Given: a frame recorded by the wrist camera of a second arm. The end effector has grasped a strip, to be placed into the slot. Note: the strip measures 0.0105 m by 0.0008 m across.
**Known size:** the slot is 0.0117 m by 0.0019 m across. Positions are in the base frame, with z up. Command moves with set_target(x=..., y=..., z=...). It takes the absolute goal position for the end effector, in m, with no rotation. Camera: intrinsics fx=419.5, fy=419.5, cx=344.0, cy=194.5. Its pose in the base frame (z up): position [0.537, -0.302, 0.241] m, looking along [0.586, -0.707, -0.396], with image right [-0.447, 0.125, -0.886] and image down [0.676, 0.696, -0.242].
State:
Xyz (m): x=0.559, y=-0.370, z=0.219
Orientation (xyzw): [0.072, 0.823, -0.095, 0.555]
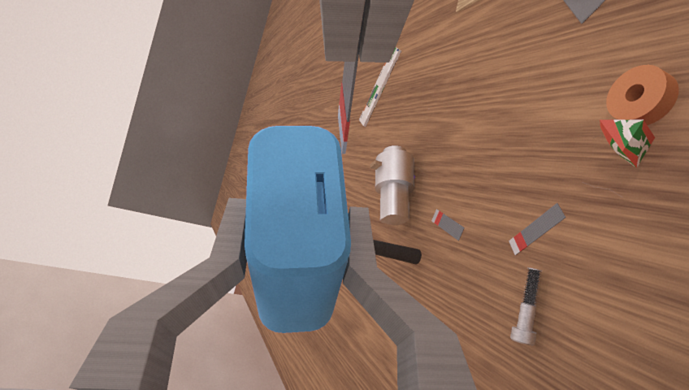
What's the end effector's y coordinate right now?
-0.370 m
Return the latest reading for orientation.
[0.072, 0.823, -0.095, 0.555]
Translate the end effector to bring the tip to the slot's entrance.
set_target(x=0.577, y=-0.370, z=0.216)
